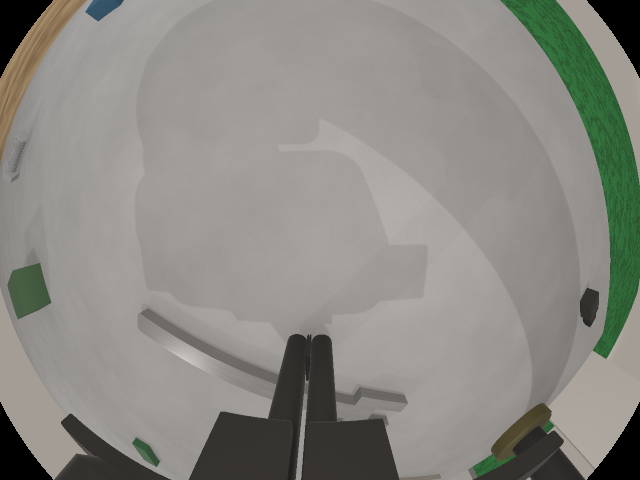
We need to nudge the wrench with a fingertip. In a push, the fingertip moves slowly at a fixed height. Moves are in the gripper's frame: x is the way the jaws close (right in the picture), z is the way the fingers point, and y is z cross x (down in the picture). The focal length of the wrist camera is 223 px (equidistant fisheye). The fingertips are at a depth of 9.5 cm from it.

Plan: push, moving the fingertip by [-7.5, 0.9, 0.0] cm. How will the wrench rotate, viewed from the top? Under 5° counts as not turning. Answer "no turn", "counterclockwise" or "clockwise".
counterclockwise
